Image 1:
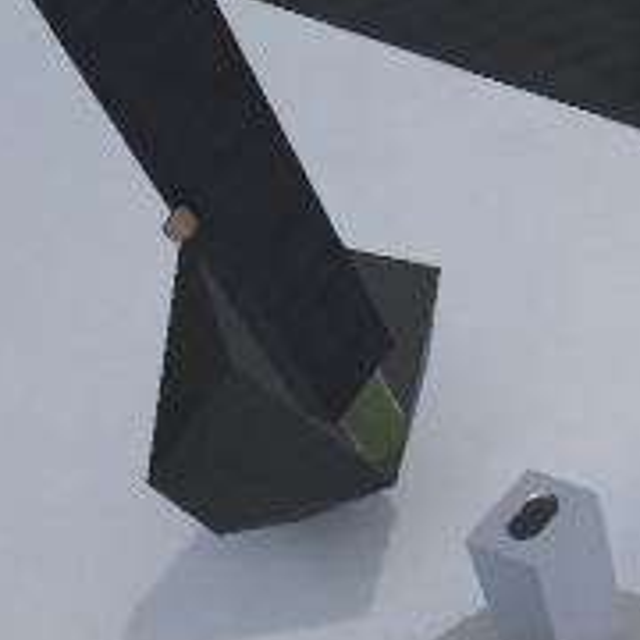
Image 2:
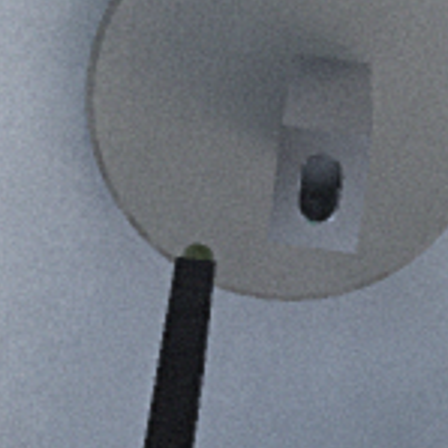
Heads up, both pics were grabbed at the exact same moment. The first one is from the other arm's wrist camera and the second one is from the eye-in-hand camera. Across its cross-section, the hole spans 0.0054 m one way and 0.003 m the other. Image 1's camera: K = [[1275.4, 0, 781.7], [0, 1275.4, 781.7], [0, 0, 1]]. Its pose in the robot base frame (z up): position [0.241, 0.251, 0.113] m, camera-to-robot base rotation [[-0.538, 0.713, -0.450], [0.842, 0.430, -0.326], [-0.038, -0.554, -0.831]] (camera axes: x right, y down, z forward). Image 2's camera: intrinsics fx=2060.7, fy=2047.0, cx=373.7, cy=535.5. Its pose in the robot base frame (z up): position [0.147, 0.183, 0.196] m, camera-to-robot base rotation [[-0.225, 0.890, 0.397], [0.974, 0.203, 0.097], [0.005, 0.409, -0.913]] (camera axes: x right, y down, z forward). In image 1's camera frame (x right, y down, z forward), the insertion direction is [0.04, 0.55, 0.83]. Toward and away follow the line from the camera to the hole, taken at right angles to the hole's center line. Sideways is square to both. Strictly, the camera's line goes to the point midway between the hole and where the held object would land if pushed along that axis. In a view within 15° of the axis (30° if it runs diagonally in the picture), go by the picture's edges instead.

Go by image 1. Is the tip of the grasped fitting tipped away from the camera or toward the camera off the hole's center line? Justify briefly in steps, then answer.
If it were straight, the grasped fitting would be seen about 52° from end-on
It's seen about 45° from end-on
Its back end leans 52 - 45 = 7° toward the camera, so its tip points away from the camera
=> Away
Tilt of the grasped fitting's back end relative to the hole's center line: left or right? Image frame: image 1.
Left
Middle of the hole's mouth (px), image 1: [531, 515]
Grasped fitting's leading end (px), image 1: [386, 442]
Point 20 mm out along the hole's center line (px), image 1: [475, 311]
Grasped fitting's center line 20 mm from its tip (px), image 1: [268, 240]
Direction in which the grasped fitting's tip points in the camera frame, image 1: [0.10, 0.41, 0.91]
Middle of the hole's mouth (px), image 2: [319, 190]
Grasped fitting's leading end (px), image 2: [197, 263]
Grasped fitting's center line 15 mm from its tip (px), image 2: [183, 360]
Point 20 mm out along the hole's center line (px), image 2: [313, 262]
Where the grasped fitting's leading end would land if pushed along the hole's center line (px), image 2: [205, 233]
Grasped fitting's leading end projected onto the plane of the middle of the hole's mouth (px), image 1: [416, 521]
